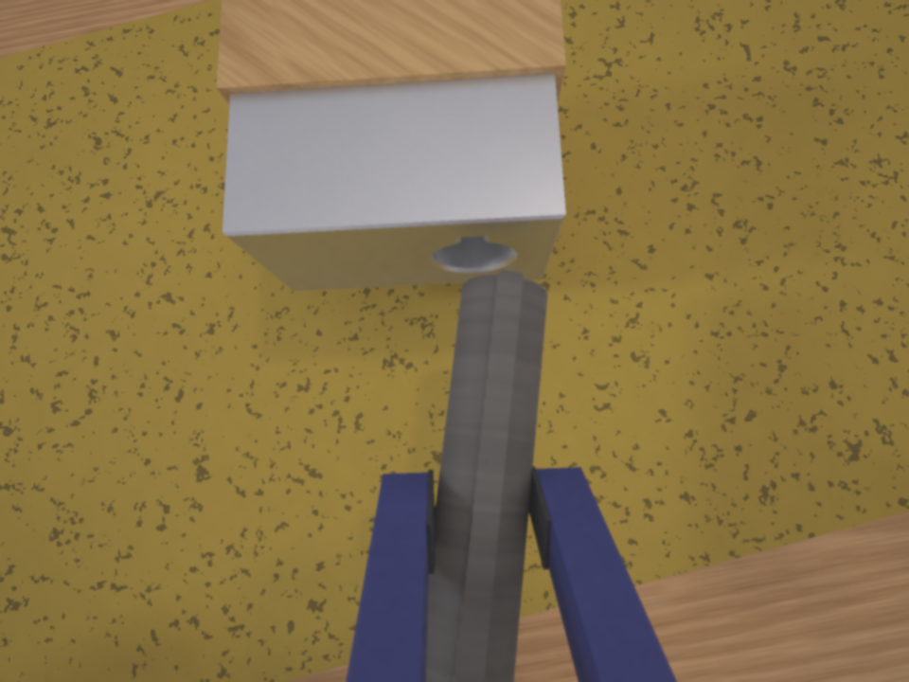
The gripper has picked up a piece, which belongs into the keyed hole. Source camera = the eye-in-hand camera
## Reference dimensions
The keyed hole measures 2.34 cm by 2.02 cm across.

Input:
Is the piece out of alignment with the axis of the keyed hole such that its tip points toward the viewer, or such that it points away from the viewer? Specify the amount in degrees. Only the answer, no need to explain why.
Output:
Away, 1°
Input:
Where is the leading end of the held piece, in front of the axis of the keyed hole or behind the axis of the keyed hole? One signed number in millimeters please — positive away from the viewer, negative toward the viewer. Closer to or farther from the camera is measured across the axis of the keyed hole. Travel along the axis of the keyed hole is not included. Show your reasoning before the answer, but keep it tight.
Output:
Tip at (504, 288), keyed hole at (473, 258)
Gap along the axis ≈ 10.8 mm
Pushed straight in, it lands at (502, 244)
Its miss has a component of 12.3 px toward the viewer
Scale that way ≈ 1.46 px/mm
Offset = 12.3 / 1.46 = 8.4 mm
Final answer: -8.4
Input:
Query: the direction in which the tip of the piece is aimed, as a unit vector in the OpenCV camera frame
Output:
[0.12, -0.97, 0.20]
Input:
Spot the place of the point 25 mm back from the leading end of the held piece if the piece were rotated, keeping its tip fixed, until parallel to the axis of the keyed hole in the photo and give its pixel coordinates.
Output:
(510, 395)
